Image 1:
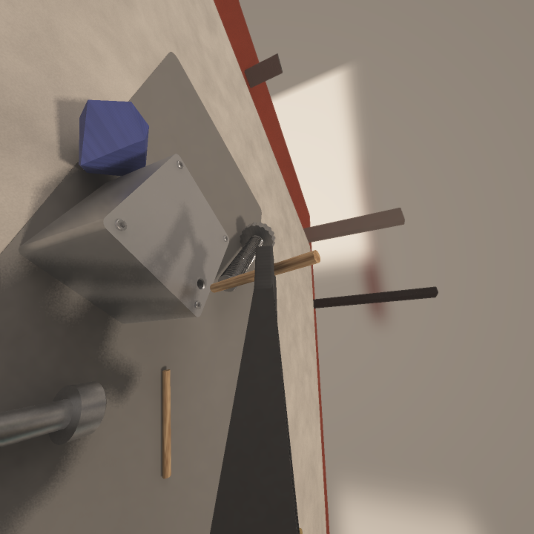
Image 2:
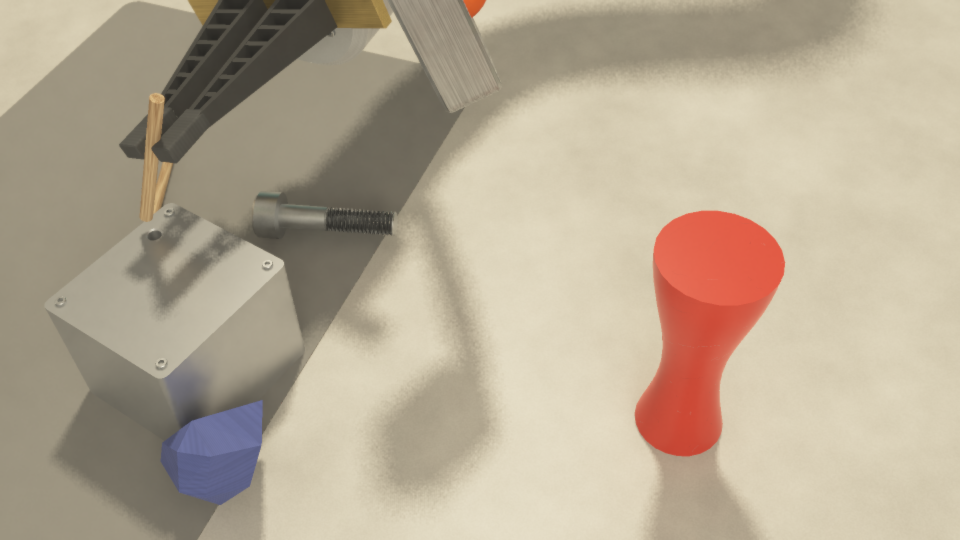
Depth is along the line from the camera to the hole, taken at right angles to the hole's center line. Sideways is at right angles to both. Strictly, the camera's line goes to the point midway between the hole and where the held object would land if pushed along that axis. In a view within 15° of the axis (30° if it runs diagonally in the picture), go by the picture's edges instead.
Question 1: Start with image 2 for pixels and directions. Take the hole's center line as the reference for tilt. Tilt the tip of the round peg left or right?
Right
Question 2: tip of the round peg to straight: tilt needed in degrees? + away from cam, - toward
-11°
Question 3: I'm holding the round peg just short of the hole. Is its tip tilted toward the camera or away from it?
Away from the camera.
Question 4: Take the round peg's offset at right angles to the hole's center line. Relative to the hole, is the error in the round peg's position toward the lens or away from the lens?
Away from the lens
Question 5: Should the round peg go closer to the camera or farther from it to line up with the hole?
Closer
